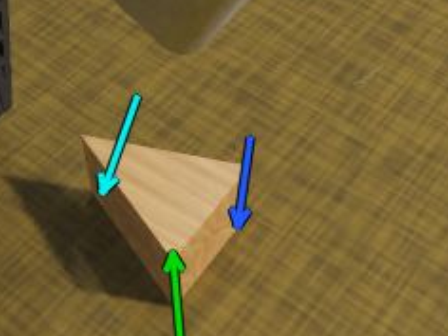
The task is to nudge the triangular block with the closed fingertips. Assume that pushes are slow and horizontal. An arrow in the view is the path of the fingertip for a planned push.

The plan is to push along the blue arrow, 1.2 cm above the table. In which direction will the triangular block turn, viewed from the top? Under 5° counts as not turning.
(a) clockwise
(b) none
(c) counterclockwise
a
